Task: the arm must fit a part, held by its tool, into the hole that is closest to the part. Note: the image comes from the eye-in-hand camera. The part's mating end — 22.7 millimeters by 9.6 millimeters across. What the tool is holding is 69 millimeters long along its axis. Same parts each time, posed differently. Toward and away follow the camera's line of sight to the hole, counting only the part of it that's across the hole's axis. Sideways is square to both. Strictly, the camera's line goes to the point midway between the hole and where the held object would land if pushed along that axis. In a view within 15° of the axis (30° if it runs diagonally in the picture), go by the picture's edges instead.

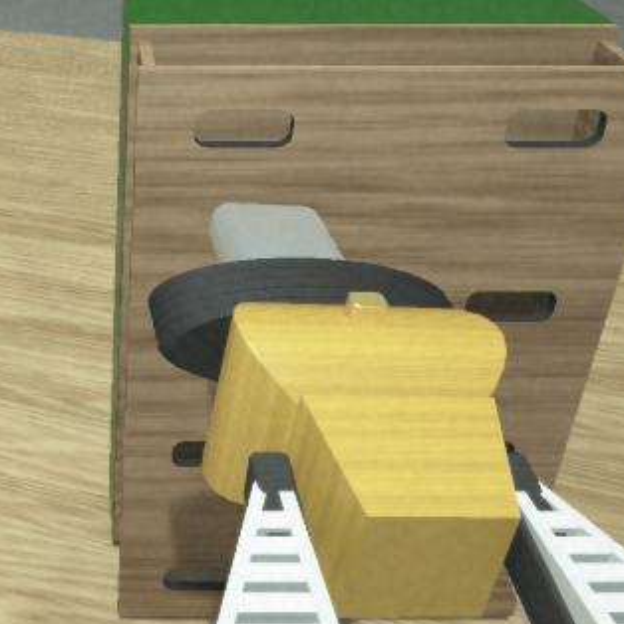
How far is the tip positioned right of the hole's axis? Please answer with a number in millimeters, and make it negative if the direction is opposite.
-3.2
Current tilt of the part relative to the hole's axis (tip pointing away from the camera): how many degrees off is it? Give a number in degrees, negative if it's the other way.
0
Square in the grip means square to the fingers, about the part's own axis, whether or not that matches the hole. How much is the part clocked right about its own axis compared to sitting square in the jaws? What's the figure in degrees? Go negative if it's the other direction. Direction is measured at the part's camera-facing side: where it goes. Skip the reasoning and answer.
+6
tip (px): [262, 223]
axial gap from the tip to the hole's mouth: 28.0 mm

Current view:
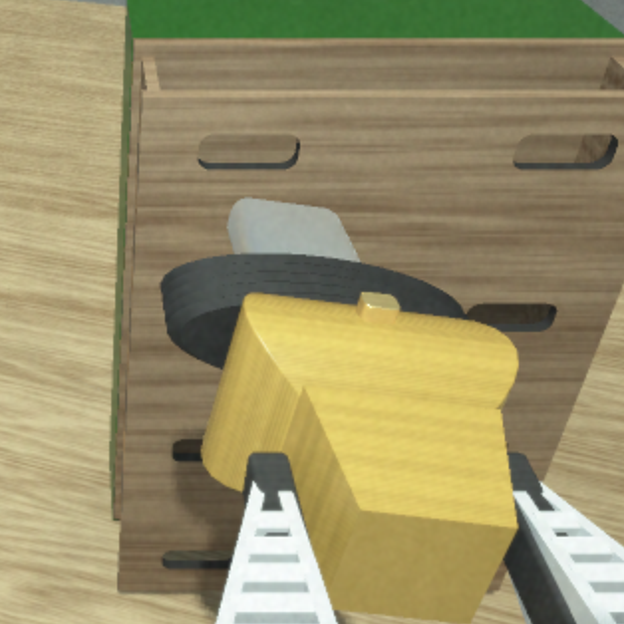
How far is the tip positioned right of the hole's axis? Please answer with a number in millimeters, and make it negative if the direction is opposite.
+2.0
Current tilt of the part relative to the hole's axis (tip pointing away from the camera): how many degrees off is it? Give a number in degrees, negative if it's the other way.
+5
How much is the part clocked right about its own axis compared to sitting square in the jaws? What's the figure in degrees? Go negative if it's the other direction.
+9
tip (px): [281, 221]
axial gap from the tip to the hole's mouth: 23.5 mm
